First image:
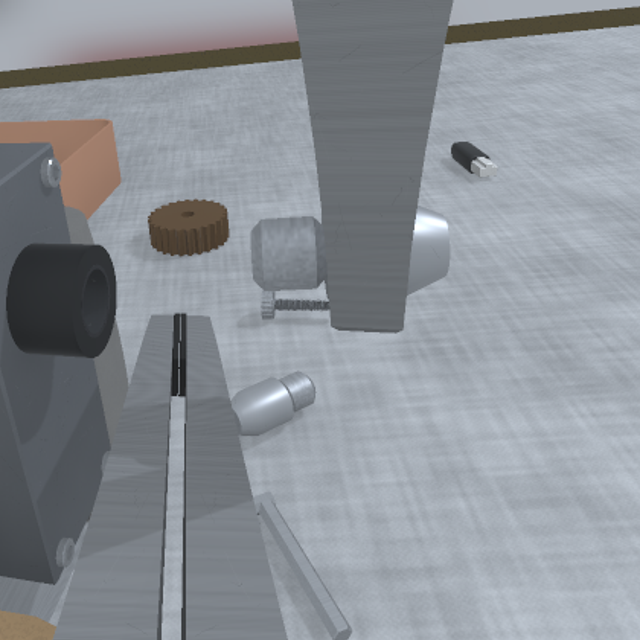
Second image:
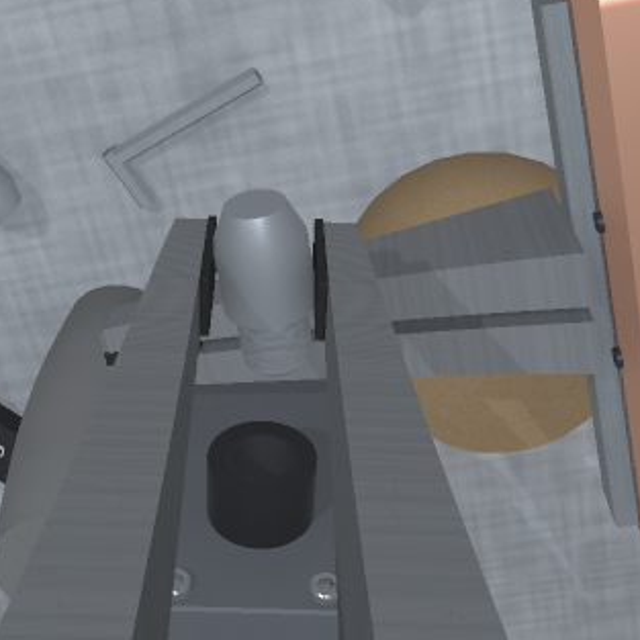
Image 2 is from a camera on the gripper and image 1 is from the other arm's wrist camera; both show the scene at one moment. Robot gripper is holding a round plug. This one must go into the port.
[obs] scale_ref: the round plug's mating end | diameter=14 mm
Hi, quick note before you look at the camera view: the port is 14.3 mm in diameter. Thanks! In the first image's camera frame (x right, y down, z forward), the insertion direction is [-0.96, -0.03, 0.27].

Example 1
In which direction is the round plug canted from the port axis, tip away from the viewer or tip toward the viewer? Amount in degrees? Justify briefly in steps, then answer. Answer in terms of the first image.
If it were straight, the round plug would be seen about 80° from end-on
It's seen about 88° from end-on
Its back end leans 88 - 80 = 8° away from the viewer, so its tip points toward the viewer
Answer: toward, 8 degrees
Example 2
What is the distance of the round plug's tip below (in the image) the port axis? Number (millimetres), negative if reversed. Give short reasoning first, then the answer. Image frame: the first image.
Tip at (252, 255), port at (96, 301)
Gap along the axis ≈ 36.2 mm
Pushed straight in, it lands at (81, 251)
Its miss has a component of 48.7 px toward the top of the picture
Scale that way ≈ 4.66 px/mm
Offset = 48.7 / 4.66 = 10.5 mm
Answer: -10.5
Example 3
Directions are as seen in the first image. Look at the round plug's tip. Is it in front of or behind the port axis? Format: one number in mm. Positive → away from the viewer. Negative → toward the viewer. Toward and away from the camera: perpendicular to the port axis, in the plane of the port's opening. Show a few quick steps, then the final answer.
The first image: tip at (252, 255), port at (96, 301)
The second image: tip at (279, 360), port at (262, 456)
Let g be the gap along the axis, d the offset away from the first image's camera, and s the offset downward in the first image
s ≈ -10.4 mm
In the first image it looks 29.7 mm out along the axis: 0.92 g + 0.39 d + 0.01 s = 29.7
In the second image it looks 2.9 mm across the axis (right is positive): -0.87 d + 0.48 s = 2.9
Solving: g = 36.2 mm, d = -9.1 mm
Answer: -9.1
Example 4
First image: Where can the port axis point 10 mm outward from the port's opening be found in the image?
(139, 302)
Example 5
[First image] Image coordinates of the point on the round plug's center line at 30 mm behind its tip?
(411, 247)
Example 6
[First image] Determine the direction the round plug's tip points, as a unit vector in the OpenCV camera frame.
[-0.99, 0.05, 0.13]
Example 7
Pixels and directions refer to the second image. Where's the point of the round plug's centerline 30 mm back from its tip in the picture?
(258, 230)
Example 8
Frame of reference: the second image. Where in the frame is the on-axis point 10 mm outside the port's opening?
(263, 421)
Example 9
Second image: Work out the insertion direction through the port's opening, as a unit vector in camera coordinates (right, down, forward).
[-0.03, 0.91, 0.41]
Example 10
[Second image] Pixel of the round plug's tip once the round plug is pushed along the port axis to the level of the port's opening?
(274, 500)
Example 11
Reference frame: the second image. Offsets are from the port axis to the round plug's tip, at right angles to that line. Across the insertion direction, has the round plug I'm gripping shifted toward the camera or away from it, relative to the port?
It has shifted toward the camera.
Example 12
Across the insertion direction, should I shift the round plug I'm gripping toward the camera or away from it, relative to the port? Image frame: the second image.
I should shift it away from the camera.
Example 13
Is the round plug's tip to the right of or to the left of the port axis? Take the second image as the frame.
right
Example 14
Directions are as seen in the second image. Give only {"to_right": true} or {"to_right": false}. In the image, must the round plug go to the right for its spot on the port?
{"to_right": false}
